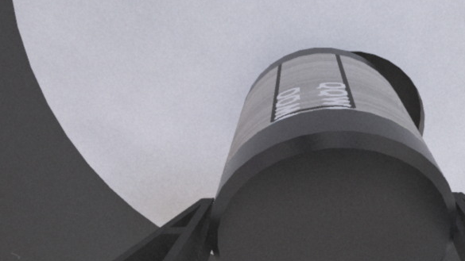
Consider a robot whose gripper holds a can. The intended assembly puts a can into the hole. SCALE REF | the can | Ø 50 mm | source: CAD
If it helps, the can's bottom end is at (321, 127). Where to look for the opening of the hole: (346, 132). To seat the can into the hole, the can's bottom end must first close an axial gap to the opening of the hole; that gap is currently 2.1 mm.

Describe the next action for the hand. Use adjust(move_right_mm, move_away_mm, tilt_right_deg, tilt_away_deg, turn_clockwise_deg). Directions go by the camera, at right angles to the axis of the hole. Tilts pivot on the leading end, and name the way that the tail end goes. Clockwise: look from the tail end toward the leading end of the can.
adjust(8.0, 3.4, -2, 0, 0)
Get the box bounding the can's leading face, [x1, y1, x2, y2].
[249, 53, 392, 186]
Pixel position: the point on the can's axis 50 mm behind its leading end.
(333, 233)
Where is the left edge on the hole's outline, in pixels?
(270, 139)
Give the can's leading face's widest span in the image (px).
144 px
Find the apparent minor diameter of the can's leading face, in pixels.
132 px
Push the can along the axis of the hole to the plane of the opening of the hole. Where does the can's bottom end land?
(321, 125)
